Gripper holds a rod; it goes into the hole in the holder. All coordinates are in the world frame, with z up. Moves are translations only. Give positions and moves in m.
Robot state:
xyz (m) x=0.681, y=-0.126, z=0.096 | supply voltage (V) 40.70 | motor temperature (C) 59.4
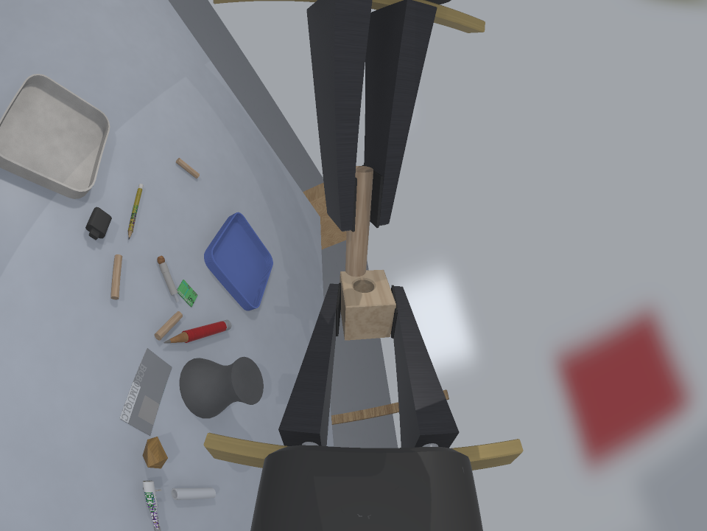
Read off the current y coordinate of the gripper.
-0.126 m
